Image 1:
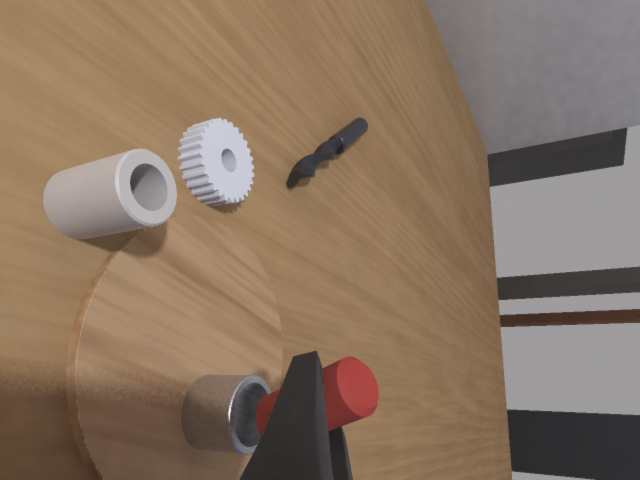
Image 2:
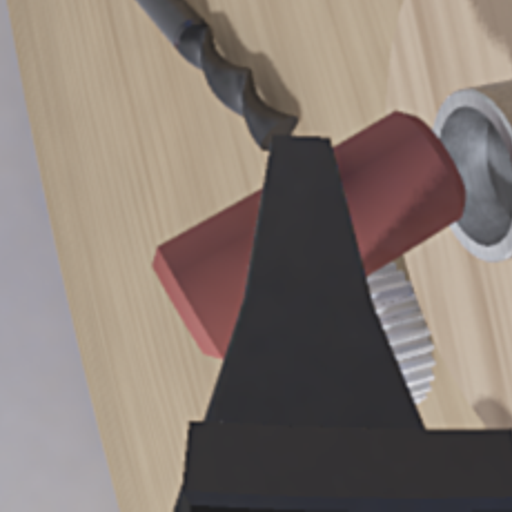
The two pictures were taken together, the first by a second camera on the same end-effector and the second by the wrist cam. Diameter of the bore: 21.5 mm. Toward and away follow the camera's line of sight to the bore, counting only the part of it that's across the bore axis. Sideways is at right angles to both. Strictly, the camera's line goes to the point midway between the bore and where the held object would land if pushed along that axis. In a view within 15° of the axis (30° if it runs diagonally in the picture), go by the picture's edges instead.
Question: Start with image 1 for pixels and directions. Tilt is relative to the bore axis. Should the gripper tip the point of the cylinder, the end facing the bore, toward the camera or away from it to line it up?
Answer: Toward the camera
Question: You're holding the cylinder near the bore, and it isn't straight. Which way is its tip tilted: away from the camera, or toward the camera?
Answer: away
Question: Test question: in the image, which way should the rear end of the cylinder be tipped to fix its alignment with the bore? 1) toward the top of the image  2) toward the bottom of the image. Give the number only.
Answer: 2
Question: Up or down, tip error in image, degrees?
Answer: Down 17°
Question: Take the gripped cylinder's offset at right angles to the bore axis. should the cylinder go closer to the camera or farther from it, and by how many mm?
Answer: closer to the camera, 3.5 mm
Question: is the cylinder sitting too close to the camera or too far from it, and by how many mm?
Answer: too far from the camera, 3.5 mm
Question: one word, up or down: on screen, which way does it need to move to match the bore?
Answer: up
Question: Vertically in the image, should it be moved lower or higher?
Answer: Higher
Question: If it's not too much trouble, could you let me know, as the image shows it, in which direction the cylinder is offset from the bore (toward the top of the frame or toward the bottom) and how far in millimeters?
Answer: Toward the bottom of the frame, 2.2 mm
